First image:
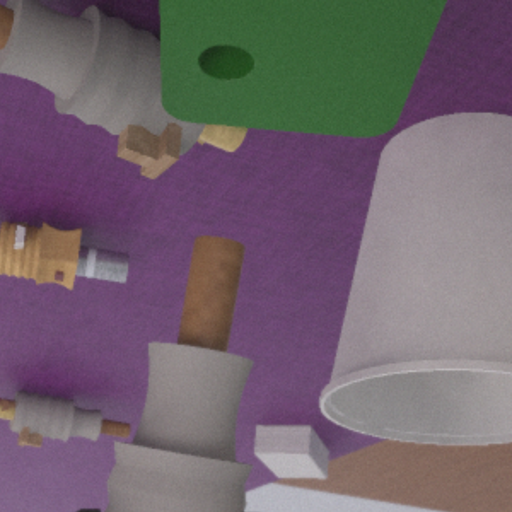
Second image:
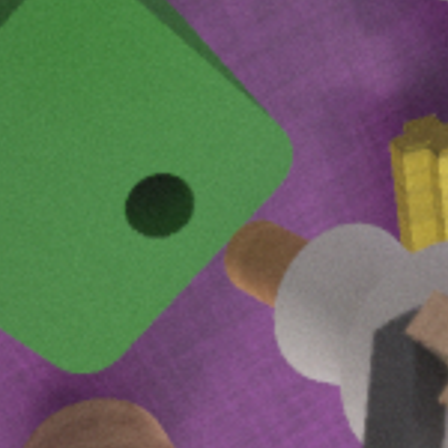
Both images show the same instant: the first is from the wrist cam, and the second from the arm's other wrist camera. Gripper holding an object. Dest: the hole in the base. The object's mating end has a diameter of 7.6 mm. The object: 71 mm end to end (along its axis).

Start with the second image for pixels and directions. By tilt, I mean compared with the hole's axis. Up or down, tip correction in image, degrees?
Up 5°
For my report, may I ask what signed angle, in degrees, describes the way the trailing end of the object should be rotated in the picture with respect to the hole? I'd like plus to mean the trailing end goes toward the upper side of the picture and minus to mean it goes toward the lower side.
-5°
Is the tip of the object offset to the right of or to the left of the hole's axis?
right
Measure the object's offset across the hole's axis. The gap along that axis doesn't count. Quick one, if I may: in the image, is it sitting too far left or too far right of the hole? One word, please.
right
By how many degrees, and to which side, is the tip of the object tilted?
14° to the left
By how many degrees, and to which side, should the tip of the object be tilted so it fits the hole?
14° to the right
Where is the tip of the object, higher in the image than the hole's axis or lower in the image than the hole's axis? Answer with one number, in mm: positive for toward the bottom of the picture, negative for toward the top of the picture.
-5
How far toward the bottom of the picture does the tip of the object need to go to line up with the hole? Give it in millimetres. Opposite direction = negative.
5
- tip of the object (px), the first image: (220, 242)
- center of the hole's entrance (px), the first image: (226, 63)
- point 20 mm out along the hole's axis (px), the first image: (214, 191)
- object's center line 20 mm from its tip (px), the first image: (196, 378)
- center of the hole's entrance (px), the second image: (160, 206)
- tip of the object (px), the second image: (255, 254)
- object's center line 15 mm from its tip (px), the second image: (337, 299)
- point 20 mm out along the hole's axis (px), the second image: (212, 283)
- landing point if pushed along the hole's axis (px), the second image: (185, 160)
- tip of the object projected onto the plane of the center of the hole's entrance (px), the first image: (234, 88)
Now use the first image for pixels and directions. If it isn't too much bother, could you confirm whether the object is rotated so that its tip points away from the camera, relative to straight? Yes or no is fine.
No
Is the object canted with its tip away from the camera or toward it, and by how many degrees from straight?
Tip toward the camera, 14°
